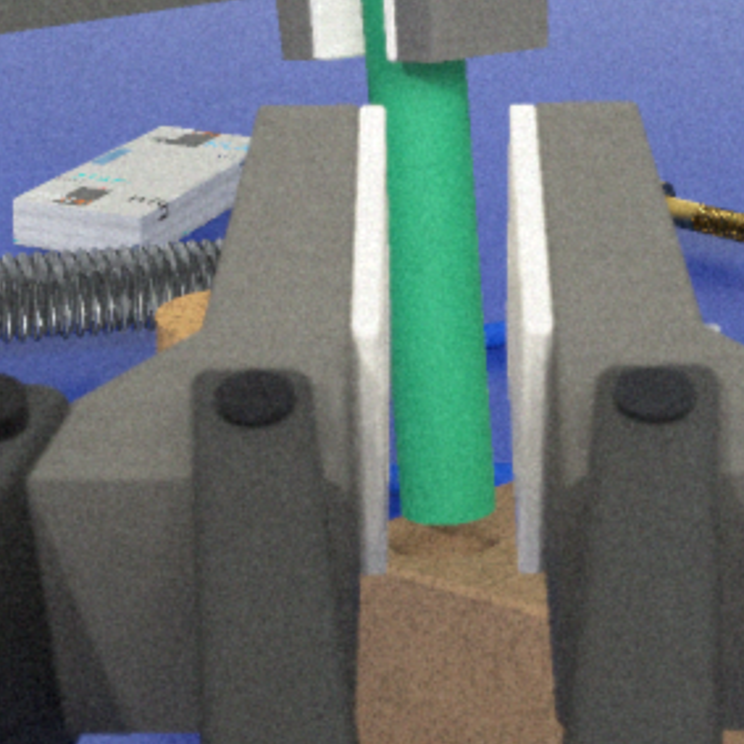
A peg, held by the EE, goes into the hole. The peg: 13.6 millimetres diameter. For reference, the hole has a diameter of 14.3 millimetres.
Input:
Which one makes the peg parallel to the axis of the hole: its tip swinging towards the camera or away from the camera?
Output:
Towards
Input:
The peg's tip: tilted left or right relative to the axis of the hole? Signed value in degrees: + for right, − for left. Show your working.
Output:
Tip at (448, 509)
50 mm back along its center line: (423, 163)
If it were straight, that would be at (425, 161)
The difference has a component of 2.7 px left
At about 7.26 px/mm, that's 2.7 / 7.26 = 0.4 mm
Its rear end leans asin(0.4 / 50) = 0° that way
Final answer: 0
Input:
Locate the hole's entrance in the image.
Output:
(444, 541)
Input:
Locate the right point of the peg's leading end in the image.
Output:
(496, 505)
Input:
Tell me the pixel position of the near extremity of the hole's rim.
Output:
(445, 555)
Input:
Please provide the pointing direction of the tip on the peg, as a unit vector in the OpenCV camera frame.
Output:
[0.08, 0.97, 0.24]
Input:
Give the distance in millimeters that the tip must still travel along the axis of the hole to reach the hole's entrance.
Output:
4.4 mm
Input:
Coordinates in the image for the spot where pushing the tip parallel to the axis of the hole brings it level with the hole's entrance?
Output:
(450, 538)
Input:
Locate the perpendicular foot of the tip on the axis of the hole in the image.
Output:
(442, 511)
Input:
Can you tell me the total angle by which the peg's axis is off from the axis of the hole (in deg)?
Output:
3
